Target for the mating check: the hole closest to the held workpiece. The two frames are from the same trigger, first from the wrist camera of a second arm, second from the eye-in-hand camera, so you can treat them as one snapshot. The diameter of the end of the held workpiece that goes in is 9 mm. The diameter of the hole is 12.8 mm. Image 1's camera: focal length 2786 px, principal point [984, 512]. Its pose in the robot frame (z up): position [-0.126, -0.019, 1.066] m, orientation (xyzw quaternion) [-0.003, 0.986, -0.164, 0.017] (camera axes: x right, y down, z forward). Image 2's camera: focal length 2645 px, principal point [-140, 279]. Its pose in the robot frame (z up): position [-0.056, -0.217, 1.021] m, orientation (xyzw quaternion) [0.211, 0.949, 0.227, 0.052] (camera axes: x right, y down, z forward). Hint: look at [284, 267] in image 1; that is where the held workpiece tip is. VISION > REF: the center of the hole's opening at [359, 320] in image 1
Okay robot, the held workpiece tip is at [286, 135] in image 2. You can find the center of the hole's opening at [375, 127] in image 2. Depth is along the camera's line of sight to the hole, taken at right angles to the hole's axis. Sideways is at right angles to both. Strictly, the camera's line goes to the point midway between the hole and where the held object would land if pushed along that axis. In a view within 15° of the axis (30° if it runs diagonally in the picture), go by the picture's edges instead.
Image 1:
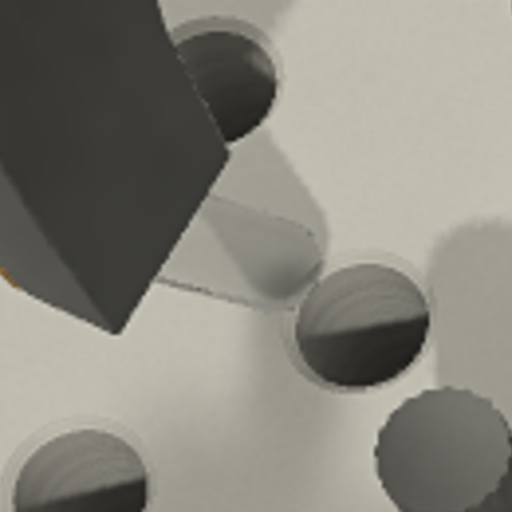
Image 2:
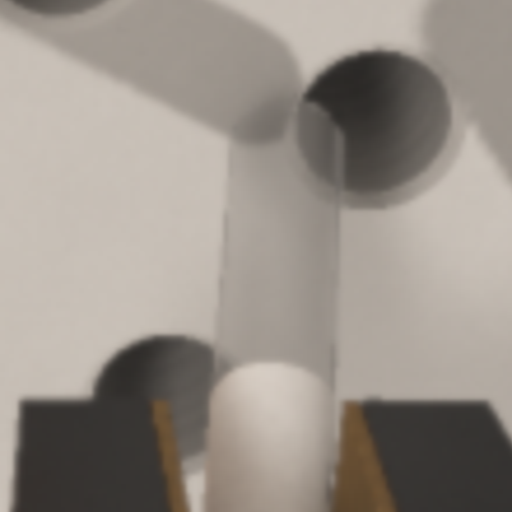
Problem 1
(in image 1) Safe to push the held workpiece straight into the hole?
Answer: Not yet. Tilt the held workpiece's tail end 16 deg right and 14 deg toward the top of the picture, pivoting on its tip. Move the held workpiece 0.0067 m right and 0.0041 m toward the bottom of the picture. Then guide it straight in.
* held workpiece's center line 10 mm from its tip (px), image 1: [224, 250]
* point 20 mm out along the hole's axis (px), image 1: [304, 233]
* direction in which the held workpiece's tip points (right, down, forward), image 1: [0.30, 0.08, 0.95]
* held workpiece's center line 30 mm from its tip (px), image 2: [272, 415]
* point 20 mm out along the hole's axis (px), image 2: [420, 234]
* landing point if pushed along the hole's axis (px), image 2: [280, 118]
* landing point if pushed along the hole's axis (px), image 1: [293, 282]
